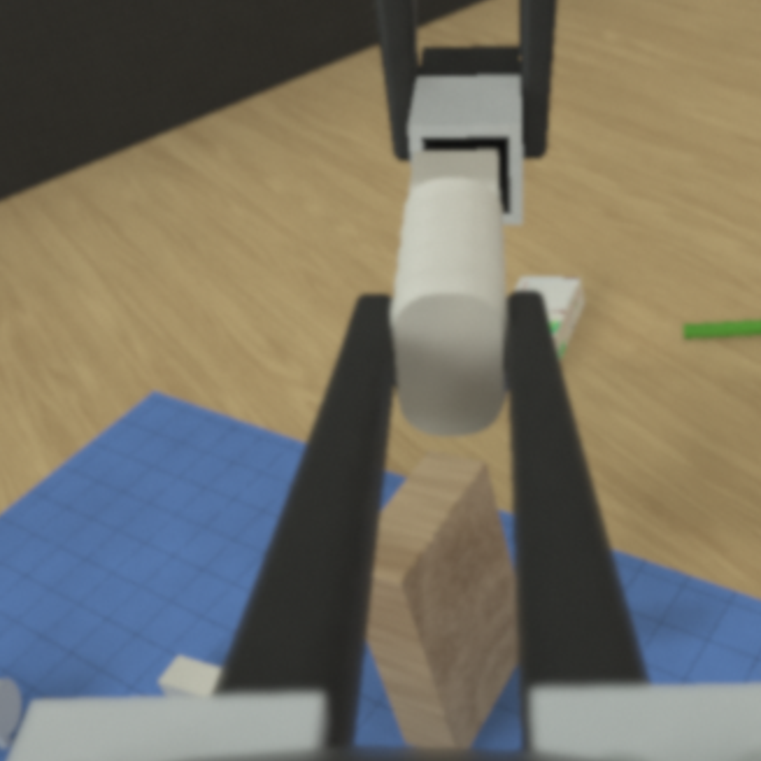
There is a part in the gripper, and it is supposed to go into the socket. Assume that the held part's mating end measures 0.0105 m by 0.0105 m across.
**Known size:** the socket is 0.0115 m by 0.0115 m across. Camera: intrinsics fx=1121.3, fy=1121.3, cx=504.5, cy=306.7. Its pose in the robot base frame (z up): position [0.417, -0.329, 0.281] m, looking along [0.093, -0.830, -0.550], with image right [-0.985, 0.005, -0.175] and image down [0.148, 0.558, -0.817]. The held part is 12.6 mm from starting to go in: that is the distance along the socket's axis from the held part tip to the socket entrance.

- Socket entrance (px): (467, 176)
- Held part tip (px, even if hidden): (457, 187)
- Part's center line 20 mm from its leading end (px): (454, 259)
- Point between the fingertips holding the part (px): (451, 324)
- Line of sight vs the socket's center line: 26°
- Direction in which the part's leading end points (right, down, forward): [-0.02, -0.51, 0.86]
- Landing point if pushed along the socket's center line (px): (460, 146)
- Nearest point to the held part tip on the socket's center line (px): (464, 218)

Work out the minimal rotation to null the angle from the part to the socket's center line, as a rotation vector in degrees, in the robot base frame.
[-2, 0, -1]

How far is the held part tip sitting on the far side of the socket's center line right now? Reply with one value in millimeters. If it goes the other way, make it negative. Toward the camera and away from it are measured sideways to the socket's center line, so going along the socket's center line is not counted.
-4

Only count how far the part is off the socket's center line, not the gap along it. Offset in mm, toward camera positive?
4 mm

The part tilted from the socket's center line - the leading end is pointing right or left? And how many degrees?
1° left

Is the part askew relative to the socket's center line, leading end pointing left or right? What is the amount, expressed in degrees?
1° left

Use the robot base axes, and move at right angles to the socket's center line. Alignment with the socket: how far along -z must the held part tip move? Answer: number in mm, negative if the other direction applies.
5

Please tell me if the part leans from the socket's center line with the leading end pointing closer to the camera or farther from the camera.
Farther

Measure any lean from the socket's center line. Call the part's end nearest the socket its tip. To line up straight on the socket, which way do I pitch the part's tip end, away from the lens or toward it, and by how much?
Toward the lens, 2°
